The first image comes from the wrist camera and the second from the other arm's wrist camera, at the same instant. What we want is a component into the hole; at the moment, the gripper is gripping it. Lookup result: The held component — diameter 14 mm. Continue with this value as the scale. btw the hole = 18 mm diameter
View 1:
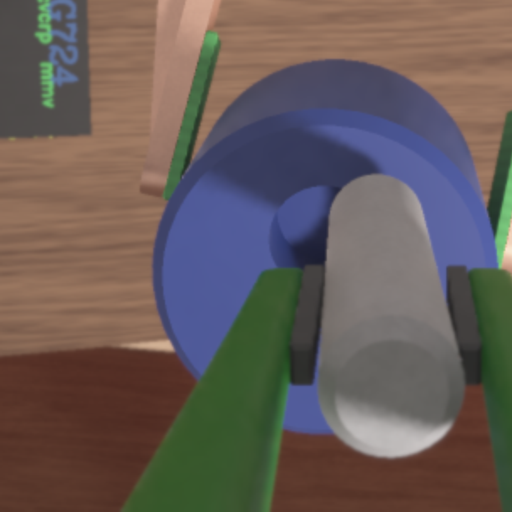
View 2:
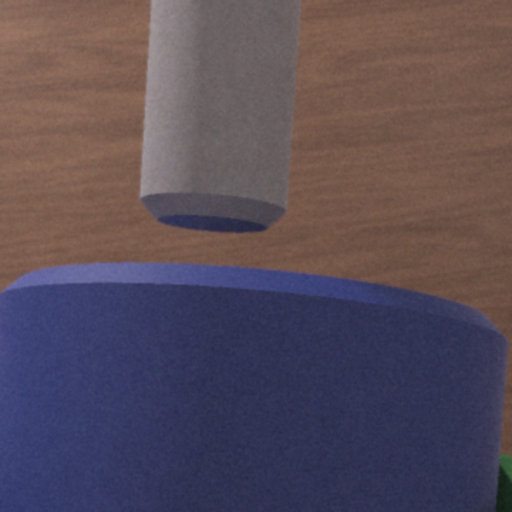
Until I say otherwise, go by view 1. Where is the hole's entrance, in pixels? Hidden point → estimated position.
(325, 240)
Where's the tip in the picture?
(376, 217)
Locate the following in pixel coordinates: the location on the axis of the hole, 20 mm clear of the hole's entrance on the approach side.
(317, 296)
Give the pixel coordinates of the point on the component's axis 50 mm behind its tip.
(388, 358)
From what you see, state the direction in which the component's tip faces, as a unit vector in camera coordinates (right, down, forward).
[-0.04, -0.10, 0.99]
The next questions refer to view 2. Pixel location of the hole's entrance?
(269, 303)
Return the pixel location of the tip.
(212, 224)
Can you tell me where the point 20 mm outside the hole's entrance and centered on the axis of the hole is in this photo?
(285, 113)
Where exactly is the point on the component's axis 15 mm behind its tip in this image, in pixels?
(222, 64)
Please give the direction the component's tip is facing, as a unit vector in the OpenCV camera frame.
[-0.07, 0.99, 0.08]
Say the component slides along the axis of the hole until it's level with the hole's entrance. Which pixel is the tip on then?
(207, 285)
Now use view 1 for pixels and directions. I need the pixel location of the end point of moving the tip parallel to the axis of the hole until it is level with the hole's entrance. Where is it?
(376, 203)
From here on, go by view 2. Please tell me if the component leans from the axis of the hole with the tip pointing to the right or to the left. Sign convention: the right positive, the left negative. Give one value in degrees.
1
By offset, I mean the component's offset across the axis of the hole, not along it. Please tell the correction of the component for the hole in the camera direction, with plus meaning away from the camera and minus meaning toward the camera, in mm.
+8 mm
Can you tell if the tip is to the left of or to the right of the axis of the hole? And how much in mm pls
Left, 6 mm
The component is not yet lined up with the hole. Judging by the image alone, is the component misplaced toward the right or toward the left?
Toward the left
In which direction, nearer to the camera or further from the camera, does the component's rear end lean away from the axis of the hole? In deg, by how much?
Nearer, 5°
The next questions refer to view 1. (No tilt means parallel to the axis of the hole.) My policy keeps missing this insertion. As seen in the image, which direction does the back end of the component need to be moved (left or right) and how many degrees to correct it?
Left, 2 degrees
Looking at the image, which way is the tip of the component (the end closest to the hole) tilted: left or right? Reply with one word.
left
